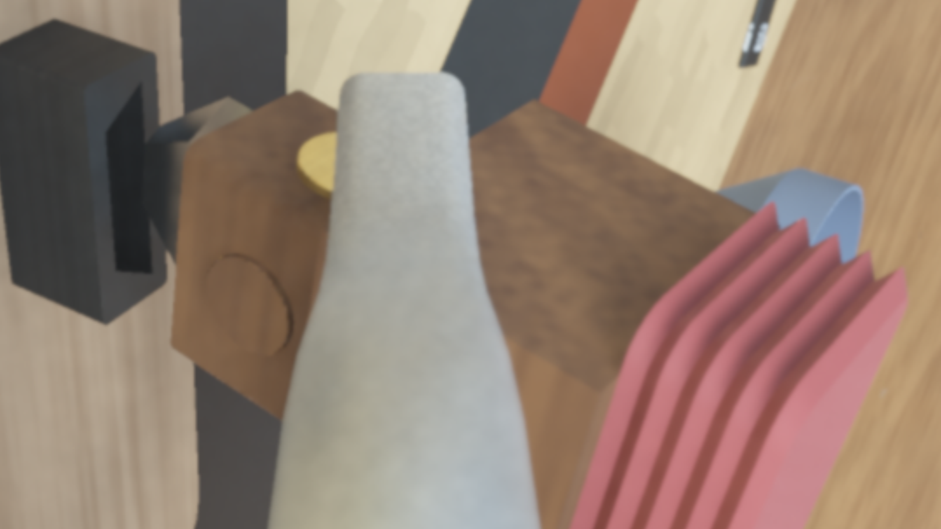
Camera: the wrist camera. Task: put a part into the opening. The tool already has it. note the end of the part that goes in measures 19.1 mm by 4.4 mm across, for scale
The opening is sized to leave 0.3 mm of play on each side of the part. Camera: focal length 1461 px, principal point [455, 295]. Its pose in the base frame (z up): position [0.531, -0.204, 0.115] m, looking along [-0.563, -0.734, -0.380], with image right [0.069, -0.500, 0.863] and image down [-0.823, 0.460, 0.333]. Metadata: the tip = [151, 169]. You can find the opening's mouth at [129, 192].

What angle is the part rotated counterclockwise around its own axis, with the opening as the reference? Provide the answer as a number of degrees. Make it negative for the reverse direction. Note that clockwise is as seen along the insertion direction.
0

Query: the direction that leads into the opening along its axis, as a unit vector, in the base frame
[0.00, 0.00, -1.00]

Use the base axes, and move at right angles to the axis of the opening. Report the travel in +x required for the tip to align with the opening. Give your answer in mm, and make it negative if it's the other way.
-2.2

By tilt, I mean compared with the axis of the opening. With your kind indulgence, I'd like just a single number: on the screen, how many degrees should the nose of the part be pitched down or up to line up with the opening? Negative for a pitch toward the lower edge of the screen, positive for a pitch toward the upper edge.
-9°

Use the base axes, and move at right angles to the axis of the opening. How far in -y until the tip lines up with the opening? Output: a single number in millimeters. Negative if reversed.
-1.4

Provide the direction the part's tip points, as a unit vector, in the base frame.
[0.12, -0.09, -0.99]
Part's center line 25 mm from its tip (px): [373, 304]
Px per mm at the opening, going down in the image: 11.3
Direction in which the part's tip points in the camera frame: [-0.80, -0.47, 0.37]
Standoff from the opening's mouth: 1.5 mm
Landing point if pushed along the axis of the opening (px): [138, 164]
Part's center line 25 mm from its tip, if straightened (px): [392, 261]
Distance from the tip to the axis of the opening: 2.6 mm
